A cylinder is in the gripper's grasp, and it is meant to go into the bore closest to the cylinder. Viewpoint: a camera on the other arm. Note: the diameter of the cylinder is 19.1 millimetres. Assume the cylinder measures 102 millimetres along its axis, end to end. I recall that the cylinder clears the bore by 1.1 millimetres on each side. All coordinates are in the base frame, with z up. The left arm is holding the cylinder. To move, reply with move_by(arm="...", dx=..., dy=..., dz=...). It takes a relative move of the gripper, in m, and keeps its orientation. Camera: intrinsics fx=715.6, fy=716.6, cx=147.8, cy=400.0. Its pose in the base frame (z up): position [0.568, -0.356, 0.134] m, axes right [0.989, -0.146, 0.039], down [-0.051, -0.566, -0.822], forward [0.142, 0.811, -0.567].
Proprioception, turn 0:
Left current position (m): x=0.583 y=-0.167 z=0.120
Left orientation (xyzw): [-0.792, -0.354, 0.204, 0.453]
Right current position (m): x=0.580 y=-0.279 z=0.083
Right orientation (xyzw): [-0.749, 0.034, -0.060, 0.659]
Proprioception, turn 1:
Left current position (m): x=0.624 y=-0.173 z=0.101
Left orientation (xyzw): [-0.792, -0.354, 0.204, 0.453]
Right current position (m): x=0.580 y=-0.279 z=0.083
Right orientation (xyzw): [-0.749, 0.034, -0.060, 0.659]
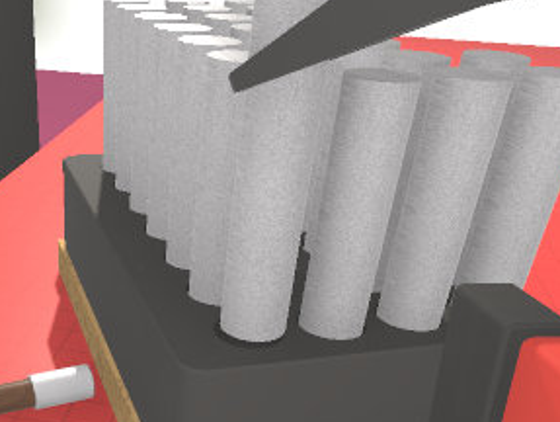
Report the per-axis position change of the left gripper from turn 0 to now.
x=0.041 y=-0.006 z=-0.019
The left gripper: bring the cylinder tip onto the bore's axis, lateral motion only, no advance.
move_by(arm="left", dx=-0.001, dy=0.001, dz=0.000)
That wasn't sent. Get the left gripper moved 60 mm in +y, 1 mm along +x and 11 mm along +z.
move_by(arm="left", dx=0.001, dy=0.060, dz=0.011)
